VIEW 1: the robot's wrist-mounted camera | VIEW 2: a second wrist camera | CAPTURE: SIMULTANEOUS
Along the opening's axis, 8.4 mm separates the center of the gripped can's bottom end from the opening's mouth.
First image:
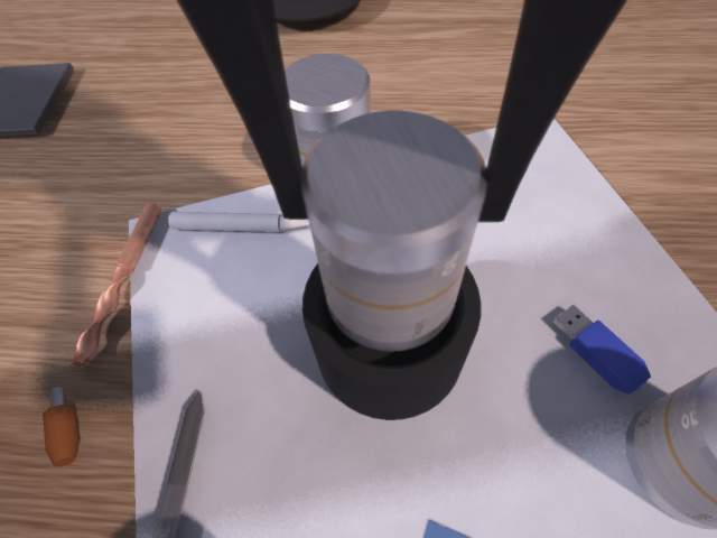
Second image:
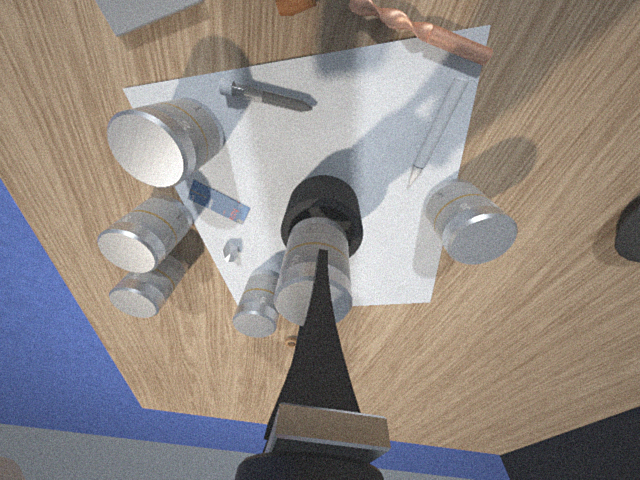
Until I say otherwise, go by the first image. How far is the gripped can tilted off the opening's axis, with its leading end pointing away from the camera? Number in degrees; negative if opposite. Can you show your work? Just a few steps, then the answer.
If it were straight, the gripped can would be seen about 30° from end-on
It's seen about 30° from end-on
Its tail end leans 30 - 30 = 0°
=> 0
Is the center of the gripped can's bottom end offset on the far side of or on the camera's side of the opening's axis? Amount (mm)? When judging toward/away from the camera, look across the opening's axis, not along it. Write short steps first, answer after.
The first image: leading end at (390,293), opening at (390,298)
The second image: leading end at (318,240), opening at (321,235)
Let g be the gap along the axis, d the offset away from the first image's camera, and s the offset to the right in the first image
s ≈ -0.2 mm
In the first image it looks 1.9 mm out along the axis: 0.48 g + 0.88 d = 1.9
In the second image it looks -2.4 mm across the axis (right is positive): 0.99 d - 0.16 s = -2.4
Solving: g = 8.5 mm, d = -2.5 mm
=> camera's side, 2.5 mm
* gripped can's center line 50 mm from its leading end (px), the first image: (392,202)
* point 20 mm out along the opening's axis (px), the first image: (391,270)
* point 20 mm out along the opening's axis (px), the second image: (320,250)
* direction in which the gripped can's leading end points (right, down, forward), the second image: [0.05, -0.60, 0.80]
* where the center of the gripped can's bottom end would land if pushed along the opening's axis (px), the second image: (318,234)
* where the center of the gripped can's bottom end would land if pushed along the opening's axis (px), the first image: (389,304)
